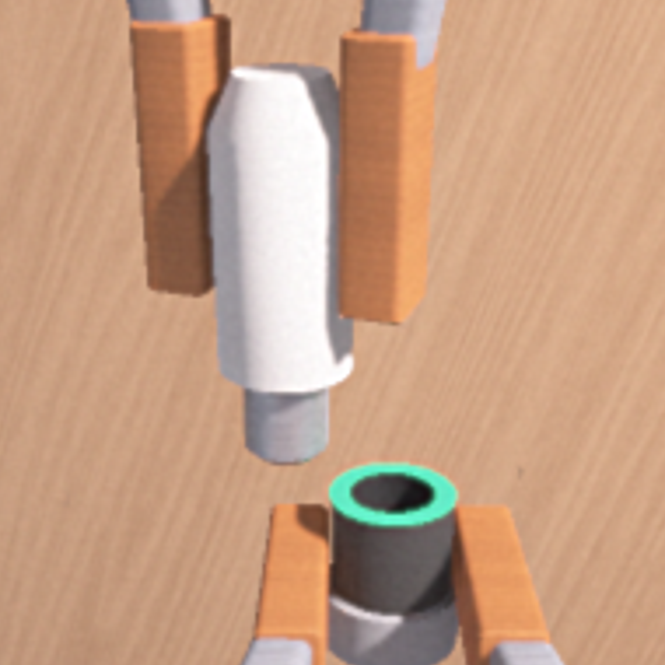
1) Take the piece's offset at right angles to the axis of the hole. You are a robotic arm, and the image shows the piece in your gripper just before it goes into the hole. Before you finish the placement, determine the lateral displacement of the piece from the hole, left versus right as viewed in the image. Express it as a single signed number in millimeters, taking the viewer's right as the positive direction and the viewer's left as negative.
-15.3 mm
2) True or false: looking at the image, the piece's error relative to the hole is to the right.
False
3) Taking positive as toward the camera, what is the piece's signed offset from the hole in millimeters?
-2.2 mm
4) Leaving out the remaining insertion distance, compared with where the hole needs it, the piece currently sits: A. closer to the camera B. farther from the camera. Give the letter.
B
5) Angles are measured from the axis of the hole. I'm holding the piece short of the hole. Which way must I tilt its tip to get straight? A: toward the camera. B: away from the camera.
A
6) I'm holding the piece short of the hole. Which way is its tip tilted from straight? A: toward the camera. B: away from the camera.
B
